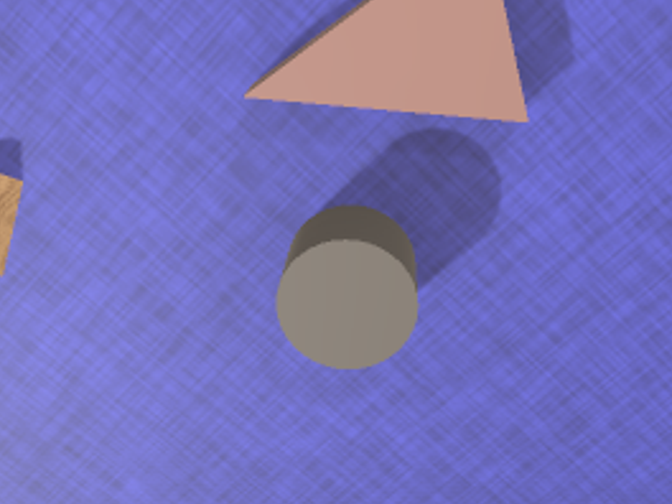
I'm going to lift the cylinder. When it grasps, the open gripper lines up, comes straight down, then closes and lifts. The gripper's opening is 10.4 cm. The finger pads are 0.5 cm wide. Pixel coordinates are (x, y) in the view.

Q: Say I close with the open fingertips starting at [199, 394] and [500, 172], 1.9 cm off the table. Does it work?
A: Yes.
